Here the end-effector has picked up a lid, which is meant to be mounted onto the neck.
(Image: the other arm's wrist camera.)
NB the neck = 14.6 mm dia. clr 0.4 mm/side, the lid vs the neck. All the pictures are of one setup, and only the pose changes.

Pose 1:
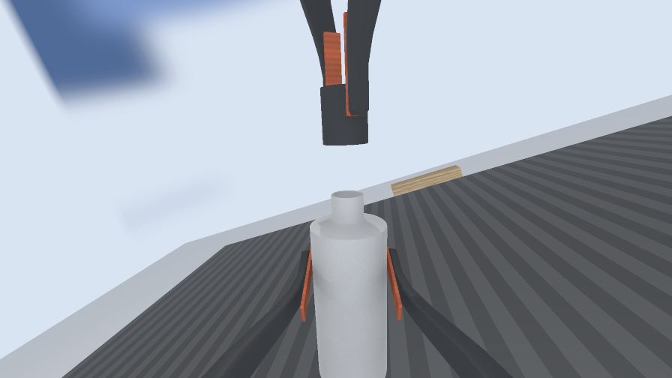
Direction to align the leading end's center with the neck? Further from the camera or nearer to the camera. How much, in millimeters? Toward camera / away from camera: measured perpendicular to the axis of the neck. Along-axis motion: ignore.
0 mm
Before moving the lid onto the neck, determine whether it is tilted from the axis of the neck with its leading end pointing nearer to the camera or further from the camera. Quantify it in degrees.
0°
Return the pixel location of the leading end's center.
(345, 143)
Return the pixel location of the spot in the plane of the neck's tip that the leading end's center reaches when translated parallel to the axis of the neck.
(347, 194)
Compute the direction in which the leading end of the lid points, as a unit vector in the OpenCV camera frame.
[0.04, 0.97, 0.23]

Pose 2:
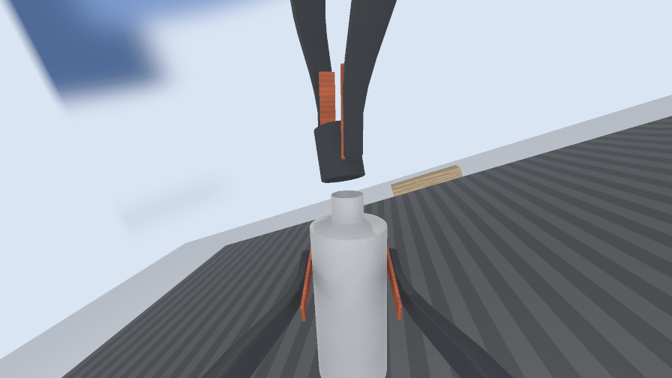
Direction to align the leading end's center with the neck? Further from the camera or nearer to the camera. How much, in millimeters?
Further, 1 mm
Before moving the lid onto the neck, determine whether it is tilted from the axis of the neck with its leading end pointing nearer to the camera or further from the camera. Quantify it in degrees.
Nearer, 19°
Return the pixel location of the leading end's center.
(343, 178)
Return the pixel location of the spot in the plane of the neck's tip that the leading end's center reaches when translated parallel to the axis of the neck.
(343, 194)
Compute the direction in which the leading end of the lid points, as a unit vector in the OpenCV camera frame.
[0.16, 0.98, -0.10]

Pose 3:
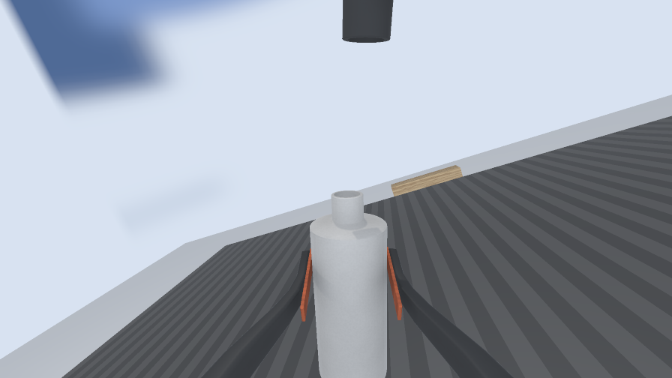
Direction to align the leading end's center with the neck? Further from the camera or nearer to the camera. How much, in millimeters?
Nearer, 5 mm
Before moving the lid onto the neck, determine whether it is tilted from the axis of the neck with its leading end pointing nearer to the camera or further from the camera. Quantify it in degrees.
Further, 9°
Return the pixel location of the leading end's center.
(366, 39)
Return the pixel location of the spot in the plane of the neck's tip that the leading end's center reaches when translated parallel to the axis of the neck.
(368, 191)
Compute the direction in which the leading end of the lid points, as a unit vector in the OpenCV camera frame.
[-0.01, 0.93, 0.38]
